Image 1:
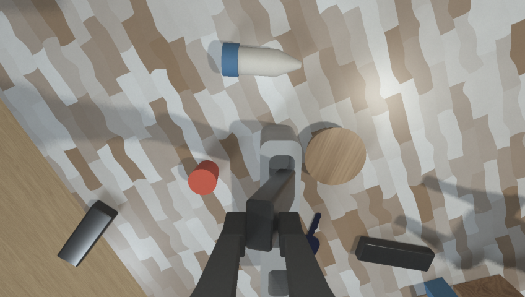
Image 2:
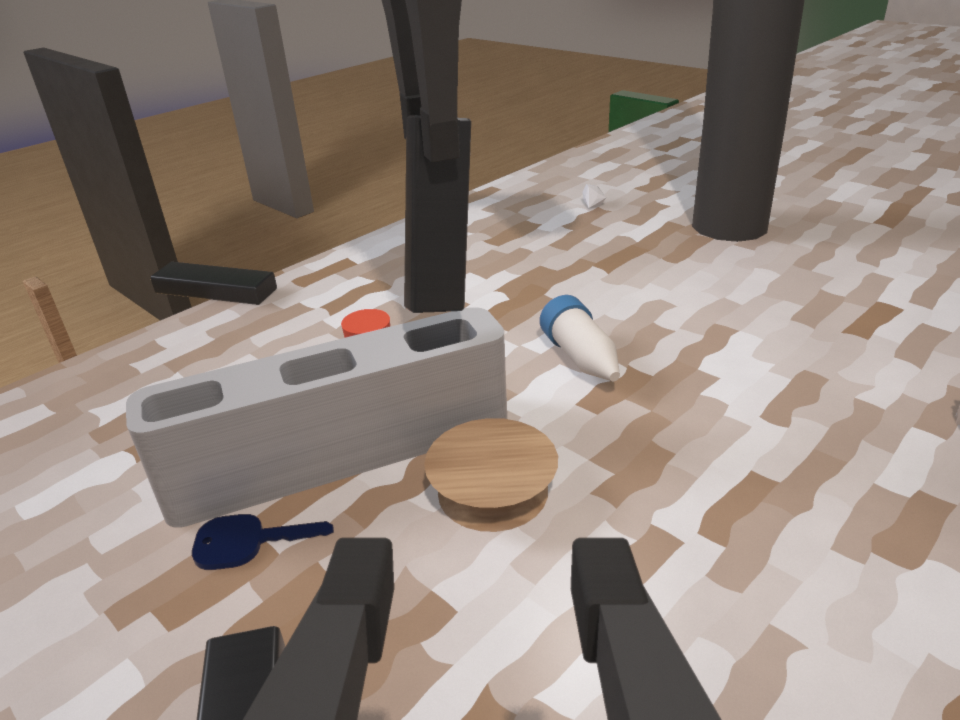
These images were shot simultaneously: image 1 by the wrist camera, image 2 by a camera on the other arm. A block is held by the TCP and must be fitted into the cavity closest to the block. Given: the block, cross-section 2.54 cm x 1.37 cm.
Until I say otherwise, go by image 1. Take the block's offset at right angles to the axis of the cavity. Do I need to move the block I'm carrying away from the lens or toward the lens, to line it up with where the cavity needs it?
I need to move it toward the lens.
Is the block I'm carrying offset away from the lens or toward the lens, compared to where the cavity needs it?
It's offset away from the lens.
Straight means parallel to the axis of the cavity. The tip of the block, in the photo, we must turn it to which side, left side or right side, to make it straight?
left
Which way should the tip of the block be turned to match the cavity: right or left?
Left
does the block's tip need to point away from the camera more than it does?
no
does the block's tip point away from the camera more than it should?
yes
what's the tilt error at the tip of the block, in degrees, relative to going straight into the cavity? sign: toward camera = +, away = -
-14°
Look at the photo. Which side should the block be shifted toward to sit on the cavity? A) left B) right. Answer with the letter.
A
